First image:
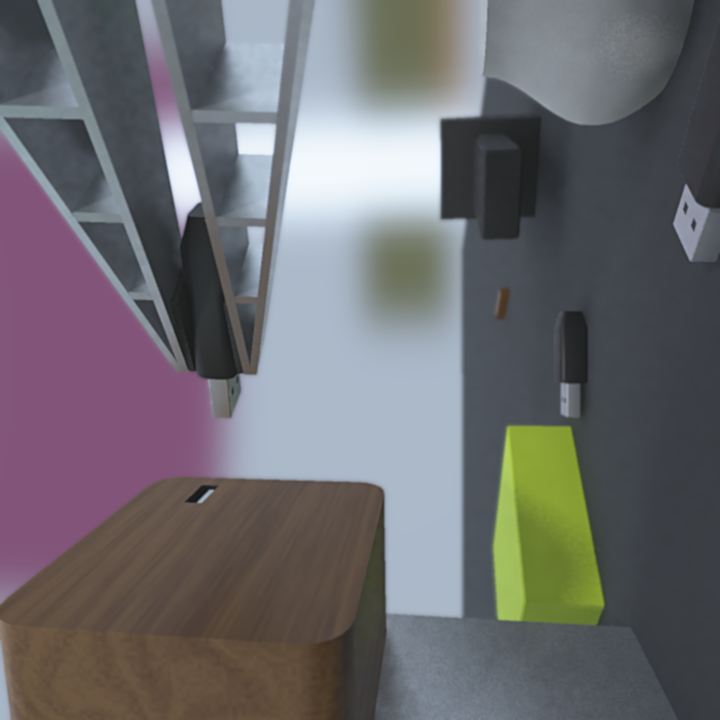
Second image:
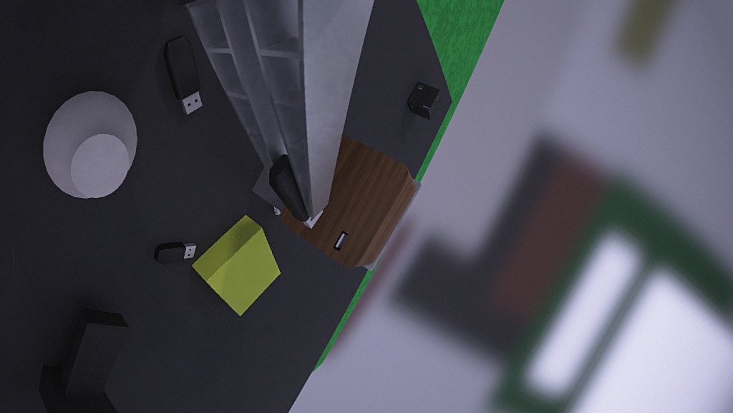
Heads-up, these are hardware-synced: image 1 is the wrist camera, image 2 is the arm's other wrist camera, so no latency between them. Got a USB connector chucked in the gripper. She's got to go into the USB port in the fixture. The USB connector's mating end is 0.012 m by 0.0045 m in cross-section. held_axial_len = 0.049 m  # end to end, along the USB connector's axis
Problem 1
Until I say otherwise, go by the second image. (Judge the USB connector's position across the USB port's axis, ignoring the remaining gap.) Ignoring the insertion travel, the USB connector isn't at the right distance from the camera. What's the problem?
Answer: It's too far from the camera.
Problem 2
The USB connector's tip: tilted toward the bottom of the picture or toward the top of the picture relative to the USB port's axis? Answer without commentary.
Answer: Down
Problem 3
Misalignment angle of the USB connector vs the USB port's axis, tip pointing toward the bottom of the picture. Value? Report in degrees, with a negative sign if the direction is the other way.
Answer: 21
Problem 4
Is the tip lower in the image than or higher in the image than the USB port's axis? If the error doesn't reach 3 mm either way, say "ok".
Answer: Higher
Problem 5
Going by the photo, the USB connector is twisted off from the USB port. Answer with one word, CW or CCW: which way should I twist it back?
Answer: CW
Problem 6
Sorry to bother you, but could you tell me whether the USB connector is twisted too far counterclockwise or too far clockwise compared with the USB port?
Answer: Counterclockwise
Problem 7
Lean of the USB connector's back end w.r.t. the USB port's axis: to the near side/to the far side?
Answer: Near side
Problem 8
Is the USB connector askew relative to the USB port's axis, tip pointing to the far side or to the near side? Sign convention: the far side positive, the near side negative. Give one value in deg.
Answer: 2
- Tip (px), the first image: [227, 404]
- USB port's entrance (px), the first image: [202, 493]
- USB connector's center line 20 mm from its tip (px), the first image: [220, 332]
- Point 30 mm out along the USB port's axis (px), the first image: [194, 382]
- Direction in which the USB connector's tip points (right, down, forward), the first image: [-0.02, 0.86, 0.51]
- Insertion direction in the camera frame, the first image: [0.02, 0.99, 0.16]
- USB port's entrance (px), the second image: [340, 241]
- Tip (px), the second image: [314, 218]
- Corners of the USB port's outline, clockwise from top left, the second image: [342, 230], [348, 234], [339, 251], [332, 247]
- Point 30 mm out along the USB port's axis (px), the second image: [320, 238]
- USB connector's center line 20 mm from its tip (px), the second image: [302, 199]
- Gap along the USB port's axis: 26 mm
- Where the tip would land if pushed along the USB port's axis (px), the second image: [332, 223]
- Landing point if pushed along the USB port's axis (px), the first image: [233, 505]
